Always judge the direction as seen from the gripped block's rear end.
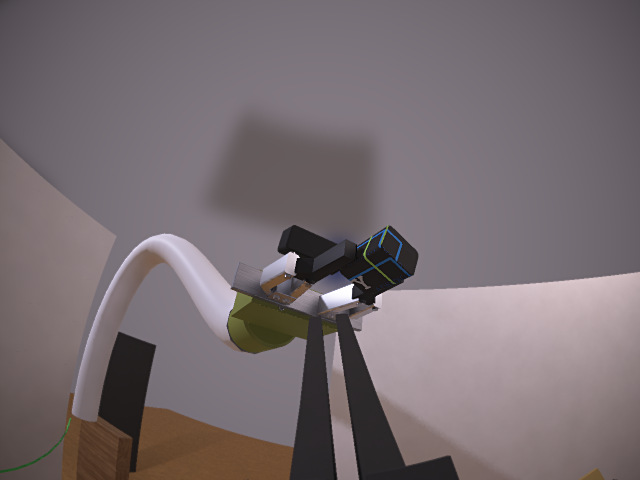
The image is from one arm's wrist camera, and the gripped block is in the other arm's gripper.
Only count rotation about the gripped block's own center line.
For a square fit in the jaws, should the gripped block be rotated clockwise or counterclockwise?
clockwise
